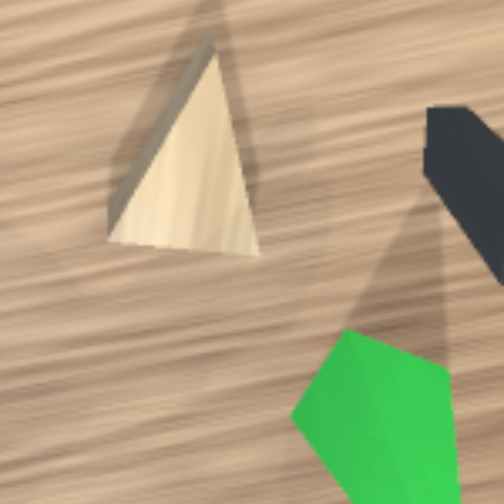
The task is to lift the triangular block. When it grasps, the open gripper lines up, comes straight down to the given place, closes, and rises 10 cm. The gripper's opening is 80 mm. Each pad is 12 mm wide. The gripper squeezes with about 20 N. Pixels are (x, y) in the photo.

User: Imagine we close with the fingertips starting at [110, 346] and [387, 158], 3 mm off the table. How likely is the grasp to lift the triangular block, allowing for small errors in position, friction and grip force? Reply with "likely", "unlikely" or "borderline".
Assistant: borderline
